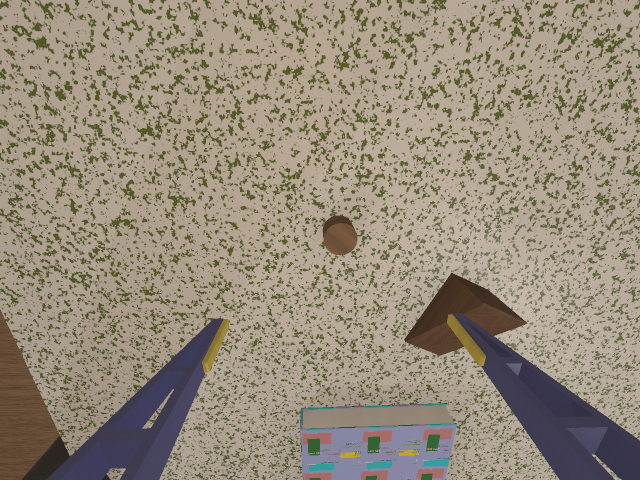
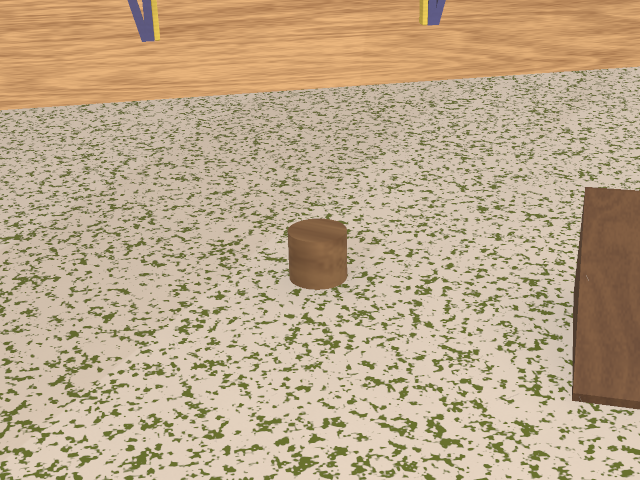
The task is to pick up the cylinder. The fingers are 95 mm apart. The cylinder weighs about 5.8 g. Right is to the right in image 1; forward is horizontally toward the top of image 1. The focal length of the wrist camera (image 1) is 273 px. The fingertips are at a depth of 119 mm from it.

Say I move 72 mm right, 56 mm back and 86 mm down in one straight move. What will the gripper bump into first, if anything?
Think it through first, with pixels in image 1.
Path of the gripper's tip: (338, 320) to (416, 311)
Height above the table: 103 mm to 17 mm
After 88 mm, a finger hits the wedge at (479, 309).
Answer: The wedge

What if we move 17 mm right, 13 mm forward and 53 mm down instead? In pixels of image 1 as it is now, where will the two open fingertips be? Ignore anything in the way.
(281, 248) and (438, 246)

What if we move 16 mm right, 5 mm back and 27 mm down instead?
(274, 298) and (451, 295)

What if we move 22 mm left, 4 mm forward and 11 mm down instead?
(187, 299) and (391, 296)

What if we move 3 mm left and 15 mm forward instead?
(217, 291) and (445, 287)

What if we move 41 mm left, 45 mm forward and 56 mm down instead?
(176, 194) and (343, 192)

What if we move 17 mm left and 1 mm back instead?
(188, 325) and (407, 320)

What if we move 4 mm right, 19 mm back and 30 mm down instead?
(256, 317) and (424, 314)

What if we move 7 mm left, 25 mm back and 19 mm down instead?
(231, 339) and (411, 336)
